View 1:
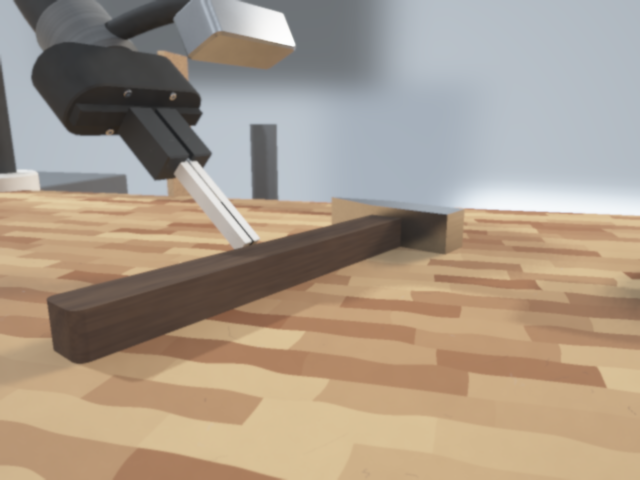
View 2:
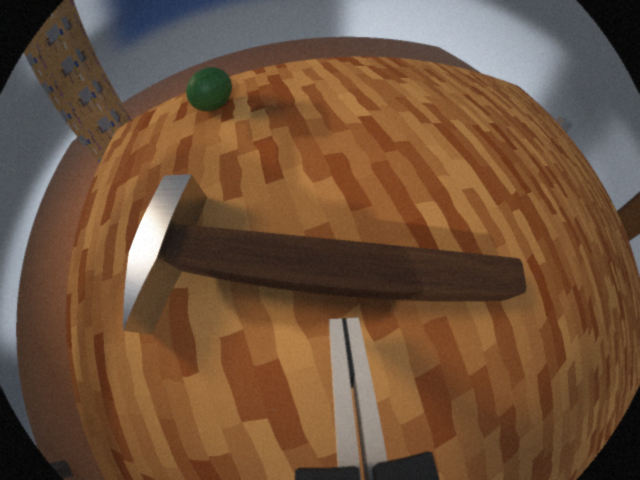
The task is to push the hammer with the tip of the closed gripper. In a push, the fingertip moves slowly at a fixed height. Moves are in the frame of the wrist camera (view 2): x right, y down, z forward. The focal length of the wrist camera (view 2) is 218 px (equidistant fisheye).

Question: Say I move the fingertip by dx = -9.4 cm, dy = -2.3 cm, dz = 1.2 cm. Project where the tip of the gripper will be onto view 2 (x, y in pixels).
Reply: (175, 267)

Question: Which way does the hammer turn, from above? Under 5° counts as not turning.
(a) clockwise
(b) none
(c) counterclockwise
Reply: b
